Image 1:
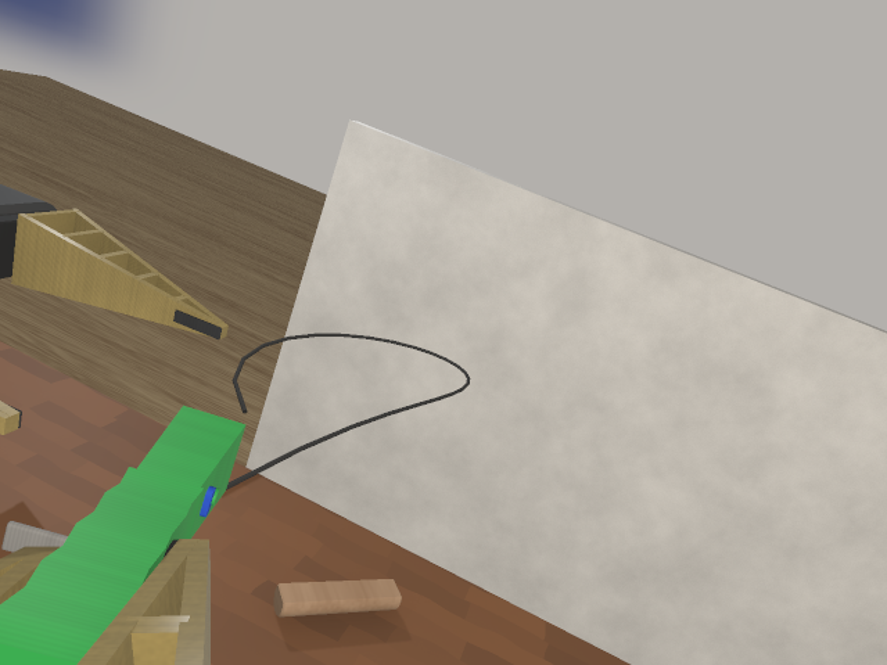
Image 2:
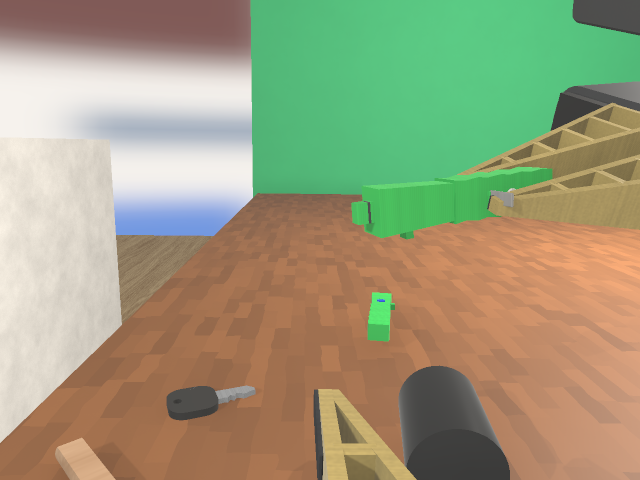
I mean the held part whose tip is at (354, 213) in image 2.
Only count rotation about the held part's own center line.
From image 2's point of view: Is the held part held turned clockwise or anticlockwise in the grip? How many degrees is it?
anticlockwise, 18.0°

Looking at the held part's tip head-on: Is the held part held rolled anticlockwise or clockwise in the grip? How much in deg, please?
anticlockwise, 18.0°
